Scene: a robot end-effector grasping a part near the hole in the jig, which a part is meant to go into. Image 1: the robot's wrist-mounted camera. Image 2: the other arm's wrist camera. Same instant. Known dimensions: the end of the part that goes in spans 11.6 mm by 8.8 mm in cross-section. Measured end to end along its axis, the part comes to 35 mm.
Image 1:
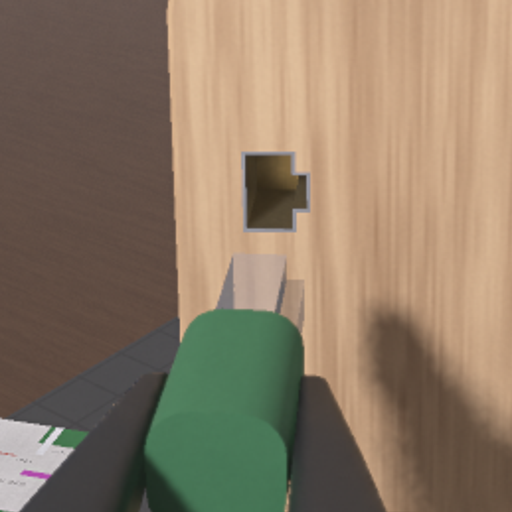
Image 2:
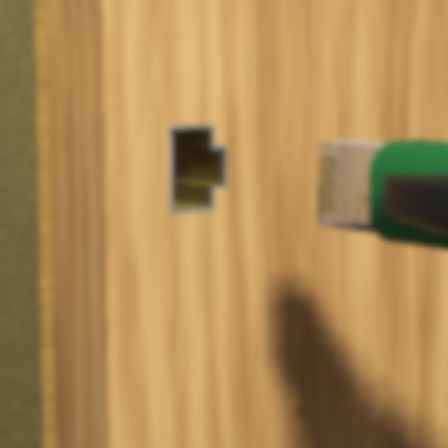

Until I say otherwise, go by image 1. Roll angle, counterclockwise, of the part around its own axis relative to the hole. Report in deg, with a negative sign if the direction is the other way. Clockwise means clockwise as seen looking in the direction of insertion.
-1

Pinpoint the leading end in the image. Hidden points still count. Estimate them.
[260, 296]

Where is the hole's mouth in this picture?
[269, 192]

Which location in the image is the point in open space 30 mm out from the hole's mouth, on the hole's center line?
[246, 287]

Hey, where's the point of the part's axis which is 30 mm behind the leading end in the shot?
[223, 446]

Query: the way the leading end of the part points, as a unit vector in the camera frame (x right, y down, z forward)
[0.04, -0.22, 0.97]

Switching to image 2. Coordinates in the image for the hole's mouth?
[192, 168]

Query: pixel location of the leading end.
[336, 182]

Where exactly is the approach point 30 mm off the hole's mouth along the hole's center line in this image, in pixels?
[315, 182]

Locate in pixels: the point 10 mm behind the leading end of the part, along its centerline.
[381, 187]

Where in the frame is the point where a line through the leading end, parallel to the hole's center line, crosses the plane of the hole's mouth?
[203, 167]

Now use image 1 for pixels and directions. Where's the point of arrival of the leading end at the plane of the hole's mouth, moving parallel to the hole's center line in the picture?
[282, 191]
